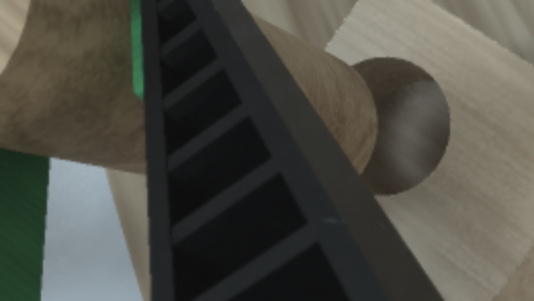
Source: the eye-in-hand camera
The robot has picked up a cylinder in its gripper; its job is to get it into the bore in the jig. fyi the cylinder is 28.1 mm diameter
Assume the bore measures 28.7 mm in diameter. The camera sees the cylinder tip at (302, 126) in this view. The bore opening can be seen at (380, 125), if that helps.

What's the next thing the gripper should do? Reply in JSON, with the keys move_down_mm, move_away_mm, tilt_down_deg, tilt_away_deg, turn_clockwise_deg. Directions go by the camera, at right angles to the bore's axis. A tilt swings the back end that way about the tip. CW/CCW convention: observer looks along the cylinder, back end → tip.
{"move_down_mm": -5.5, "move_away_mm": -2.3, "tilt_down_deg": 0, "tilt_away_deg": 0, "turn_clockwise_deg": 0}
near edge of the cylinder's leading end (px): (372, 153)
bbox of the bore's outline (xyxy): [315, 57, 450, 195]
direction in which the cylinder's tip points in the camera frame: [0.48, 0.17, 0.86]
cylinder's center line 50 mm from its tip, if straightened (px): (175, 82)
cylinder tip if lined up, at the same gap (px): (324, 102)
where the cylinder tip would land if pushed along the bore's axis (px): (361, 147)
